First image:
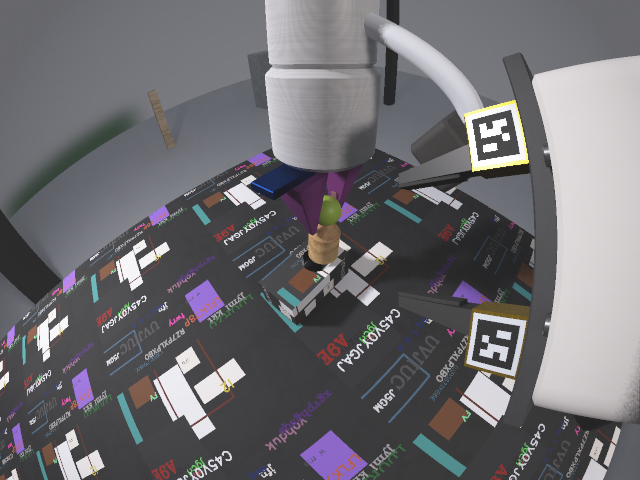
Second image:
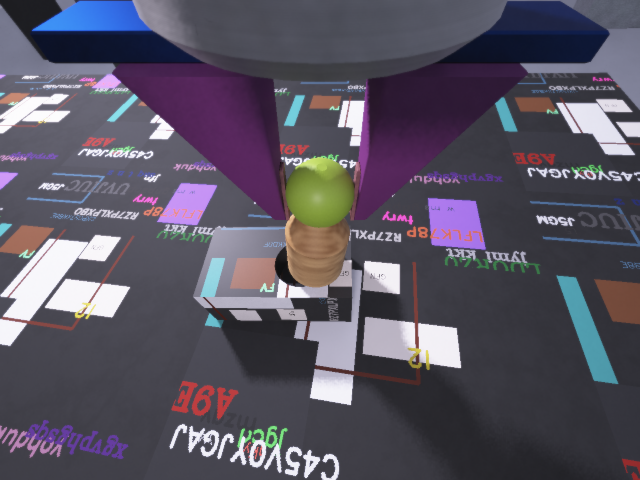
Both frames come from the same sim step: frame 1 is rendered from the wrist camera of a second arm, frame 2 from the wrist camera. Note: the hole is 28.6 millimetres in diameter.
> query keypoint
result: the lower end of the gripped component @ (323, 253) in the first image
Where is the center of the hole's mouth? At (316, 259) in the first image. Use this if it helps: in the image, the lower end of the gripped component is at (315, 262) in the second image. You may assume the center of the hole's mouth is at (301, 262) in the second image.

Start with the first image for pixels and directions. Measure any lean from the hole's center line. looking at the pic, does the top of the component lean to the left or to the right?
right

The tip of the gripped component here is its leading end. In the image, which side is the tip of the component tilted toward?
Left

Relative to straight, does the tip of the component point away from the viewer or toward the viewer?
toward

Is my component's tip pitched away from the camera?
No.

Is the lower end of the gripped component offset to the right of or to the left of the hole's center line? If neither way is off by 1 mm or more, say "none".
Right

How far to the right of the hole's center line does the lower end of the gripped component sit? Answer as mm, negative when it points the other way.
6.8

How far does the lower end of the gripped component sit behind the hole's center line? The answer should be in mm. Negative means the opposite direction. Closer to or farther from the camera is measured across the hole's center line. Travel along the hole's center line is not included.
4.1

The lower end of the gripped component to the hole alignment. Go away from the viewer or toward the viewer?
Toward
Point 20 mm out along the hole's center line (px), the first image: (314, 245)
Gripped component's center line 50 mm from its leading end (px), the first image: (326, 211)
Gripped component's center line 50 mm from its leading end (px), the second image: (319, 195)
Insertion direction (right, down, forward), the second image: [0.07, 0.58, 0.81]
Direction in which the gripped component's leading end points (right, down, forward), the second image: [-0.05, 0.56, 0.83]
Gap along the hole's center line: 2.8 mm
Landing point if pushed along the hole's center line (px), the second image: (315, 265)
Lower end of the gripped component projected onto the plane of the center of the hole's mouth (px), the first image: (323, 255)
